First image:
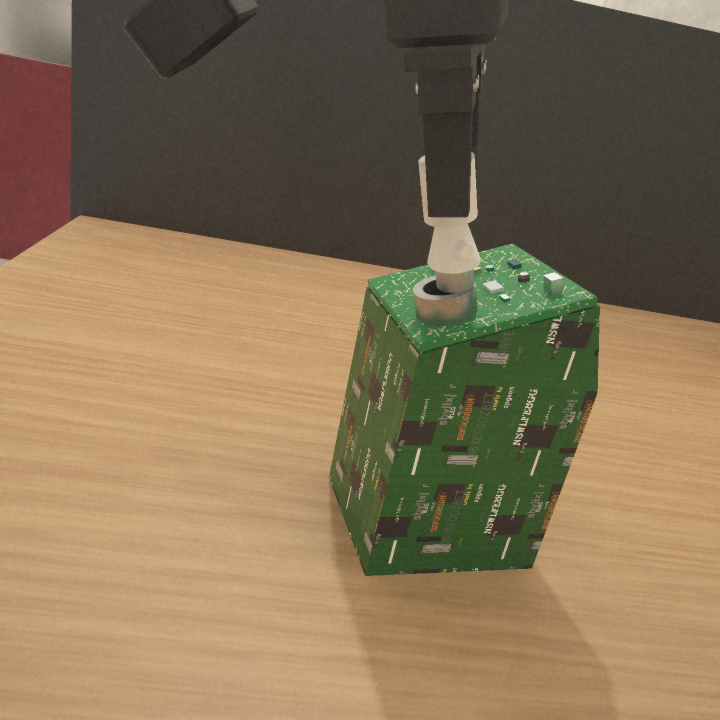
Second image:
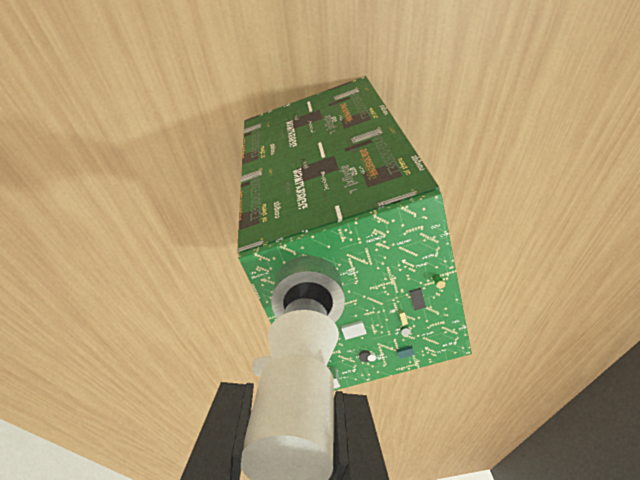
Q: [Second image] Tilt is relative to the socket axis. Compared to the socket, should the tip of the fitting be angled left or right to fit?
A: Left.
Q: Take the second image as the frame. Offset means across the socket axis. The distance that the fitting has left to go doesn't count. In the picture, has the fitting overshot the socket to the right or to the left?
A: It has overshot to the left.
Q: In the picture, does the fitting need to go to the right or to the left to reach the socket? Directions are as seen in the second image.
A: It needs to go to the right.
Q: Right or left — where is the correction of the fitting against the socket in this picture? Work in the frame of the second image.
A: Right
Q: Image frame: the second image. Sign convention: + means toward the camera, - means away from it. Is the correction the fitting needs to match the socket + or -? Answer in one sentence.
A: The correction is +.
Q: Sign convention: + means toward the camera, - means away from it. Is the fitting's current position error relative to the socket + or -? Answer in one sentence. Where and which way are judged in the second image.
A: The error is -.
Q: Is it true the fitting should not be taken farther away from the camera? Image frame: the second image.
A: Yes
